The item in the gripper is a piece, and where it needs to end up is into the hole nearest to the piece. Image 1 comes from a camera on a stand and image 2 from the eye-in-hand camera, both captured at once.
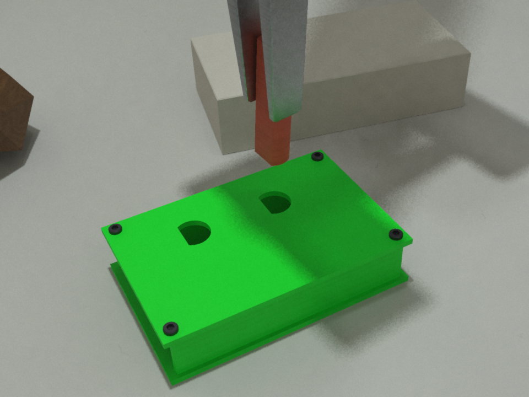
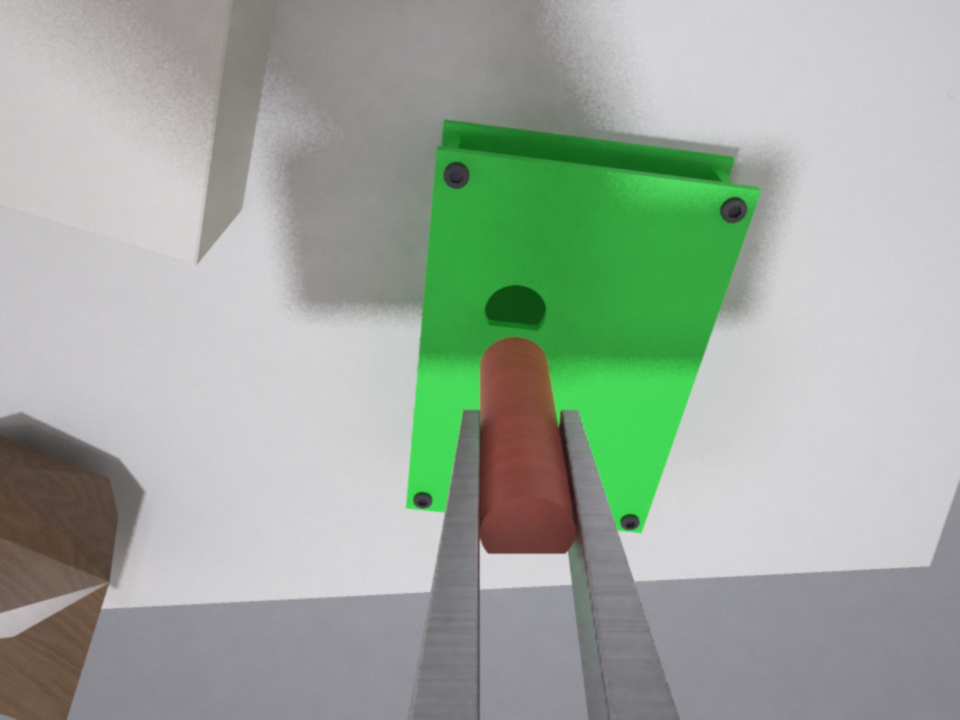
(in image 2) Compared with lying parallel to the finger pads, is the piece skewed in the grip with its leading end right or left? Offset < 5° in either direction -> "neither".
neither

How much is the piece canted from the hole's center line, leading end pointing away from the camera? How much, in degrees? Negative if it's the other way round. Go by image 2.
4

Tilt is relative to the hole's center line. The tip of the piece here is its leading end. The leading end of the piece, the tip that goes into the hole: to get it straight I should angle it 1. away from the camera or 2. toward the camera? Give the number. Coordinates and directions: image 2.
2

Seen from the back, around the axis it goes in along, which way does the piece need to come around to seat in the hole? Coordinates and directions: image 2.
Clockwise

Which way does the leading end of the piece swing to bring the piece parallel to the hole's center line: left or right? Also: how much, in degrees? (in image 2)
Right, 2°

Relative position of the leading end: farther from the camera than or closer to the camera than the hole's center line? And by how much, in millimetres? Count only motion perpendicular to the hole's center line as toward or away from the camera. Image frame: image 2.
Closer, 0.5 mm

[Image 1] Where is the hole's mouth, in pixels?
(273, 202)

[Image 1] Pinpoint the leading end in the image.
(271, 155)

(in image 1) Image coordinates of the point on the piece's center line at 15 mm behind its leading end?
(272, 128)

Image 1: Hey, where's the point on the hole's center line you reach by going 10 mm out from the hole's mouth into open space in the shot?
(272, 186)

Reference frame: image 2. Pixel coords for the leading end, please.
(513, 367)

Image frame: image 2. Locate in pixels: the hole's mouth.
(515, 312)

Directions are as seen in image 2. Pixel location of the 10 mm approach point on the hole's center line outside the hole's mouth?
(516, 331)

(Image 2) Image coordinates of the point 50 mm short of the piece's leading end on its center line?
(525, 504)

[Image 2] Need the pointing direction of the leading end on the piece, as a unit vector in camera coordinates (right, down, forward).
[0.00, -0.49, 0.87]

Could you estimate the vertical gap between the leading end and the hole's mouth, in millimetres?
27.7 mm

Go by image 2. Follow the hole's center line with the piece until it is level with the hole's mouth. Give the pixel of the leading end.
(512, 311)

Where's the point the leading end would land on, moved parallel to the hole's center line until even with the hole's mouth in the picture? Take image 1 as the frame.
(273, 201)
